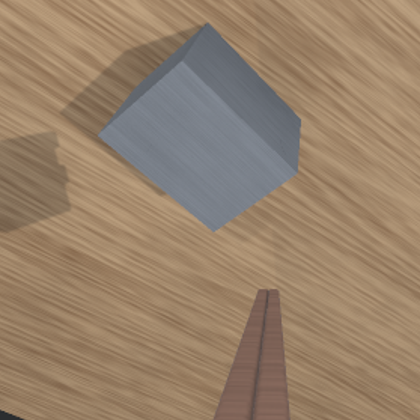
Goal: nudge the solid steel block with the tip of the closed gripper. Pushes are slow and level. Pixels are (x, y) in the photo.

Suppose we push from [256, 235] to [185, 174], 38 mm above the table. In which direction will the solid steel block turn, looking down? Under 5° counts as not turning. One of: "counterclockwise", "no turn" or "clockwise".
clockwise
